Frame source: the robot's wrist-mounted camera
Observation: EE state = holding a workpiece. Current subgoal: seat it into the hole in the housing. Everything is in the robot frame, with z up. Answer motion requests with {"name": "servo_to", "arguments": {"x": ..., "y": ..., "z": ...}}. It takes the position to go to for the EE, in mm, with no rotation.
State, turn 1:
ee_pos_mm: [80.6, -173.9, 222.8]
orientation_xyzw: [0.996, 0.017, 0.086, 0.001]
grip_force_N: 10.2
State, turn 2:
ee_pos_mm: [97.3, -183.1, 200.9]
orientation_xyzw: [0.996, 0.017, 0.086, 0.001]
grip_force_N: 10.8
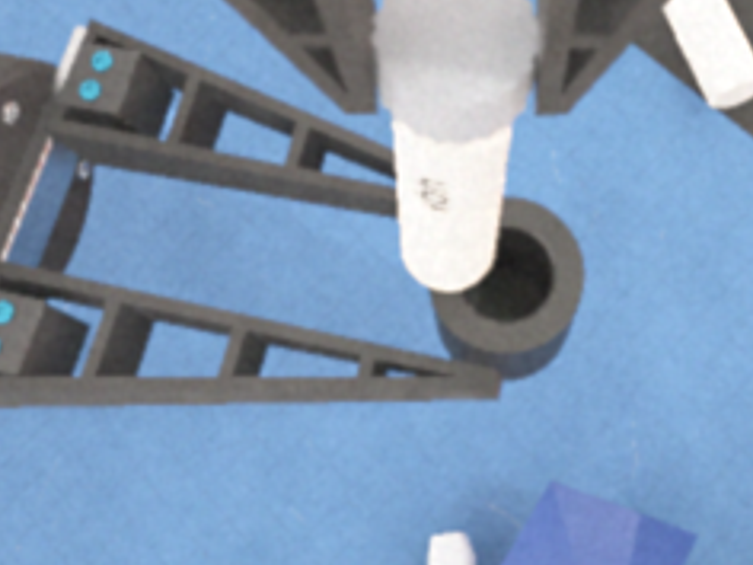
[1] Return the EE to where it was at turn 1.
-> {"name": "servo_to", "arguments": {"x": 80.6, "y": -173.9, "z": 222.8}}
